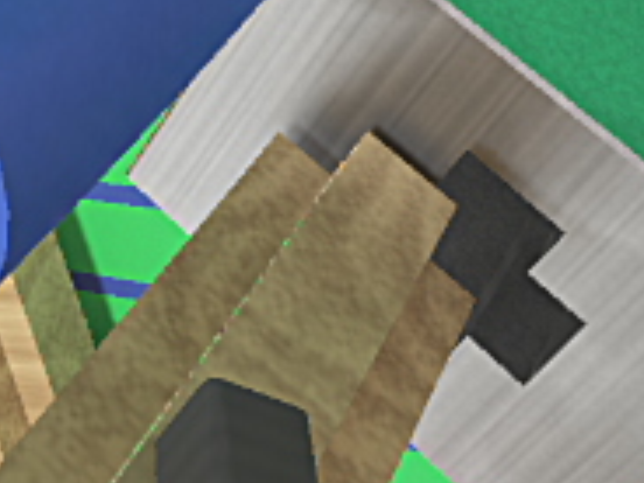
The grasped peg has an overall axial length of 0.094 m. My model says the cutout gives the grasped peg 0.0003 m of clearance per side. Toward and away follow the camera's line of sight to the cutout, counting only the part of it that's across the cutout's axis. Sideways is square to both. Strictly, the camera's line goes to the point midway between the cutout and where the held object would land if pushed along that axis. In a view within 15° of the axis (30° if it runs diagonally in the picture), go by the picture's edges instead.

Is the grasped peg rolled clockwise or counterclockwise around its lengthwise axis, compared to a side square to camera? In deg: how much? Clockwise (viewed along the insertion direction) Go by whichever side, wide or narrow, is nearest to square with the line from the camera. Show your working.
Across its tip, its midline runs from (252, 166) to (445, 334)
Square to the camera, that would run from (247, 173) to (451, 326)
So it's rolled about 5° clockwise
Answer: 5 deg clockwise
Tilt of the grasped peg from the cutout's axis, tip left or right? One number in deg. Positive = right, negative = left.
-3
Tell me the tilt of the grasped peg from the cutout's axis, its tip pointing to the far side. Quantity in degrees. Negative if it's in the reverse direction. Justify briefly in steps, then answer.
If it were straight, the grasped peg would be seen about 43° from end-on
It's seen about 34° from end-on
Its back end leans 43 - 34 = 9° to the near side, so its tip points to the far side
Answer: 9
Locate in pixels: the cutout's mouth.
(450, 263)
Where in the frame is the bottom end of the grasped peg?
(346, 248)
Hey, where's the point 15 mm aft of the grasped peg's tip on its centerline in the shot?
(292, 331)
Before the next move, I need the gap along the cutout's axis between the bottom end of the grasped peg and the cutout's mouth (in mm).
3.8
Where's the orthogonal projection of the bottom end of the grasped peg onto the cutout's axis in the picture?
(434, 287)
